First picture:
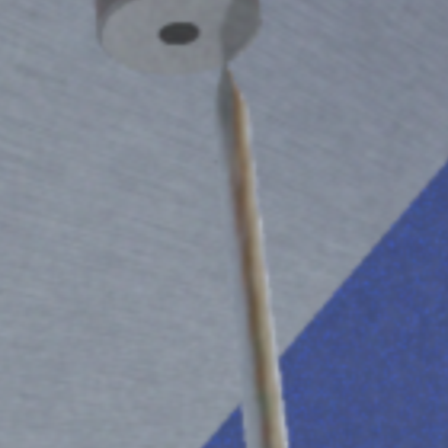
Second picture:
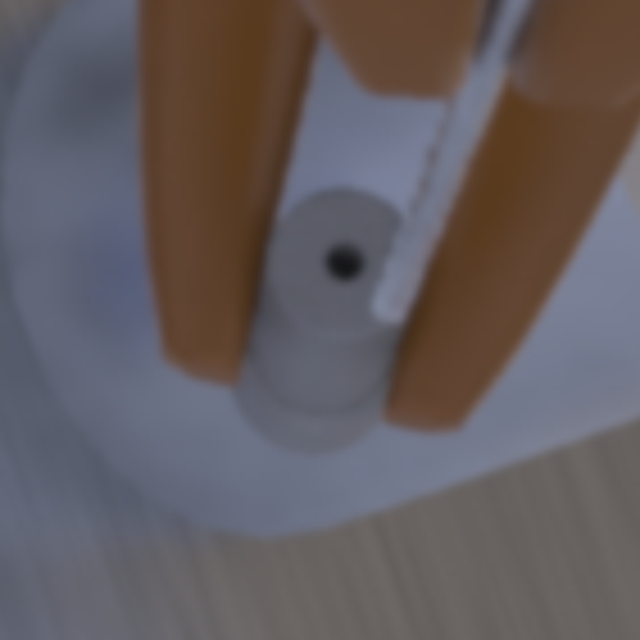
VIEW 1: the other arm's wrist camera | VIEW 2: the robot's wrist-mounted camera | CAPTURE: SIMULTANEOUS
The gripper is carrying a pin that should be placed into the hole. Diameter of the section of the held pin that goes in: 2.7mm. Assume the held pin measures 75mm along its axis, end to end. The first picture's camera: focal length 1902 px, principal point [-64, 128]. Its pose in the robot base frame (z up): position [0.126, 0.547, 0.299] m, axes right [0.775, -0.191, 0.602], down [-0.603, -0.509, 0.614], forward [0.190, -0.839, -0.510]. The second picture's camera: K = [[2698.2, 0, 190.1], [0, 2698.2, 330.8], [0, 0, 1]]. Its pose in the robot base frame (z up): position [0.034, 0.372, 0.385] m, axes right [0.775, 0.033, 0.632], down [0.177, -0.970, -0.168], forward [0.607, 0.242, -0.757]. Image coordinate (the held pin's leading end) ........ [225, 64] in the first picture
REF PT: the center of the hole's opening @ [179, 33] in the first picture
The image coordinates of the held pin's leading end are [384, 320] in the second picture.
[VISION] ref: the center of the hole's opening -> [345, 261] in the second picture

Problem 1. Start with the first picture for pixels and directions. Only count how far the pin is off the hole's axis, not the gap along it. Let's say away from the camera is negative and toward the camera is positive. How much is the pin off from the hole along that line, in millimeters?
-5 mm
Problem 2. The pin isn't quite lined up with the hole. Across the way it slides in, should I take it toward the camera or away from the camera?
toward
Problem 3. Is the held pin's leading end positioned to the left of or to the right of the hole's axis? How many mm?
Right, 3 mm
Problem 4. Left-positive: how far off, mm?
-3 mm
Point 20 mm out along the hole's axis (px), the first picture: [198, 276]
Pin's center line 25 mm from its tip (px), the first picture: [258, 366]
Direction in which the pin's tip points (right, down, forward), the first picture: [-0.01, -0.84, 0.54]
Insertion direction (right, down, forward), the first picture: [0.00, -0.85, 0.52]
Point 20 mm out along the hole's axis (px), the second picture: [367, 186]
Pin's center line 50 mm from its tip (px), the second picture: [472, 98]
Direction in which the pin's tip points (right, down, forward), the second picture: [-0.04, 0.26, 0.96]
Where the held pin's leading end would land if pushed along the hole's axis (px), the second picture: [383, 320]
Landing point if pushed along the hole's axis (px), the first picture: [225, 63]
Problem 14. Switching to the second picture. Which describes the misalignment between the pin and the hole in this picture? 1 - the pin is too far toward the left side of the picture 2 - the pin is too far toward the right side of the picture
2
